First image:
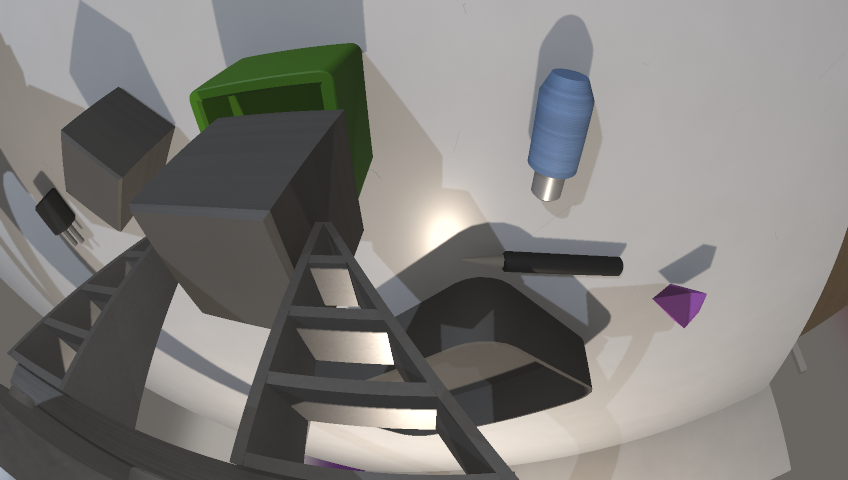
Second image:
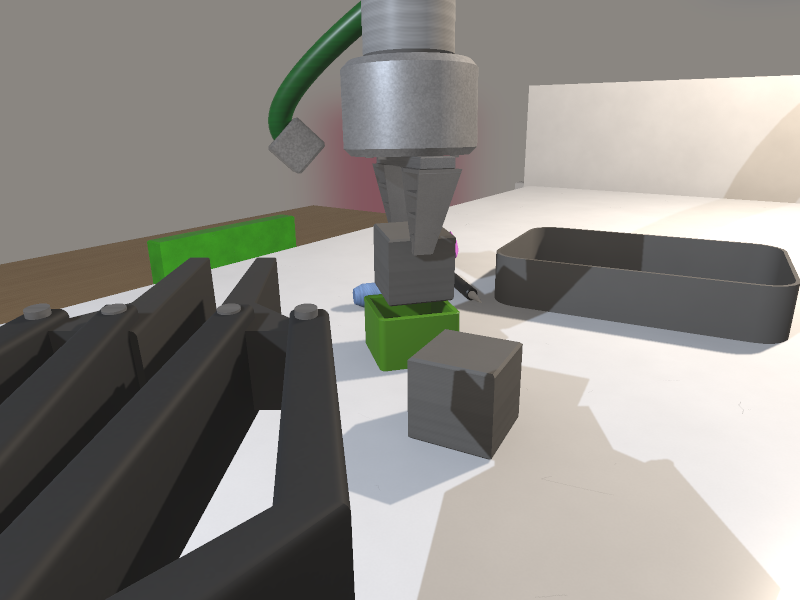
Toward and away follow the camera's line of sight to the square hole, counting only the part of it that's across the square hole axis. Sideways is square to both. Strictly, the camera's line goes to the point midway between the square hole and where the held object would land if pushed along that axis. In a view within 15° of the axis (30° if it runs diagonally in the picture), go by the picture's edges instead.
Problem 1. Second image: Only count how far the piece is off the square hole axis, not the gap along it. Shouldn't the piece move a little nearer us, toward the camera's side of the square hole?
Yes
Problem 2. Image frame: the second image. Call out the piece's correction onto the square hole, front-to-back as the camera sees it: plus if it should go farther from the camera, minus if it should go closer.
-9 mm
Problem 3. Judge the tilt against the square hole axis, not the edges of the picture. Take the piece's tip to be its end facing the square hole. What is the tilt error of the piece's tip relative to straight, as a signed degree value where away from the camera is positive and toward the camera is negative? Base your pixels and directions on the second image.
+4°
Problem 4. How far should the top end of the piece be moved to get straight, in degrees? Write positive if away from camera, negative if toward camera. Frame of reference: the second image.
+4°
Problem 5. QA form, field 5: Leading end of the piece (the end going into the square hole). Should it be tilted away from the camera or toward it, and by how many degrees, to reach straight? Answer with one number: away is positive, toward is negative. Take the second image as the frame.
-4°
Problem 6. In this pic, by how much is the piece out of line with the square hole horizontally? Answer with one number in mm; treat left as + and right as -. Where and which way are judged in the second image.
-2 mm
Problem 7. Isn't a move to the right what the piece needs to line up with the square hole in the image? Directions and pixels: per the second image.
No
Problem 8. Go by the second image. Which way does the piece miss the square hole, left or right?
right
